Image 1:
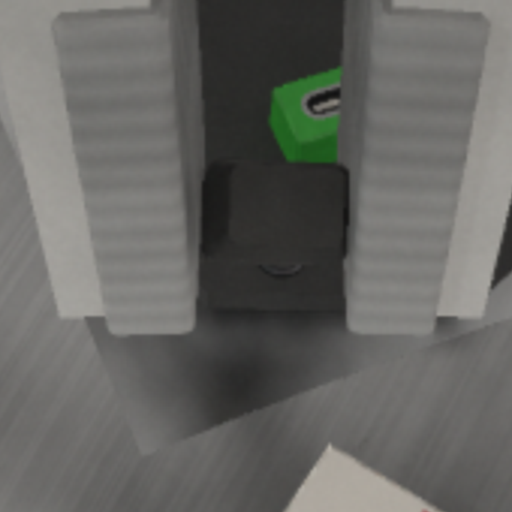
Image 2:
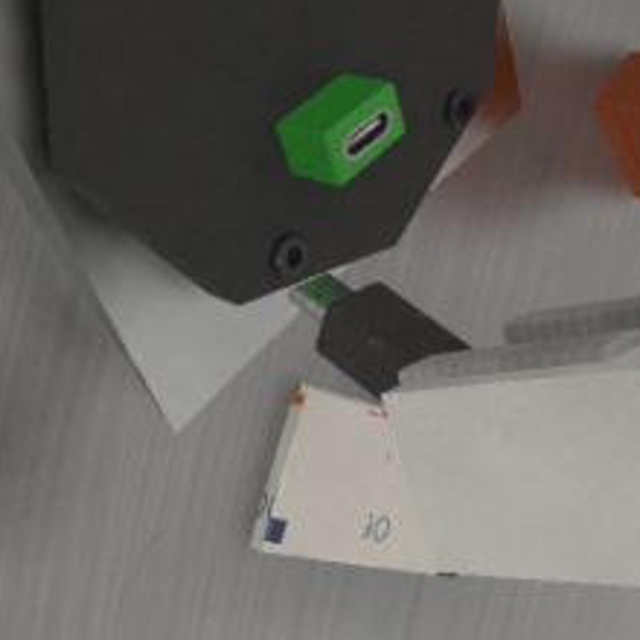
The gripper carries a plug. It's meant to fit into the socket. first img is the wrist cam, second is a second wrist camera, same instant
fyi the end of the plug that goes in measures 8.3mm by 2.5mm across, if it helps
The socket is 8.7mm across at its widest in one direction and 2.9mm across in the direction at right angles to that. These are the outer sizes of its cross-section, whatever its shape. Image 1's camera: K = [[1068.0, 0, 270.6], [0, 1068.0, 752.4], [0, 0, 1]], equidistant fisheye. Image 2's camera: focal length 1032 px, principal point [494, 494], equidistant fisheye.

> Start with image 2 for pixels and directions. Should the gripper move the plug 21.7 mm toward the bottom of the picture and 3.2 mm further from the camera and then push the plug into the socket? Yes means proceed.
No. That move goes the wrong way. Tilt the plug's back end 16° toward the top of the picture and 11° nearer to the camera, pivoting on its leading end. Twist it 23° anticlockwise, as seen from its back end. Move the plug 21.7 mm toward the top of the picture and 3.2 mm further from the camera. Then slide it straight in.
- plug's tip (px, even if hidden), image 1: [240, 231]
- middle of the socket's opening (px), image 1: [341, 97]
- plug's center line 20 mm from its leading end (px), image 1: [255, 222]
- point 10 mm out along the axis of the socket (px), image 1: [351, 57]
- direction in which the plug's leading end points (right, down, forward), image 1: [-0.10, -0.43, 0.90]
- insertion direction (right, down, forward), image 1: [-0.05, -0.12, 0.99]
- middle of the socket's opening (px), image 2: [368, 133]
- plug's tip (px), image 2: [308, 286]
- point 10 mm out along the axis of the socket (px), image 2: [425, 147]
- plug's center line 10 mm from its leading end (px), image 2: [363, 327]
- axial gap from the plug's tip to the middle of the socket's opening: 0.6 mm
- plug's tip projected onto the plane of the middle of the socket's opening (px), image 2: [305, 285]
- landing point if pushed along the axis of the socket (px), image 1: [240, 233]
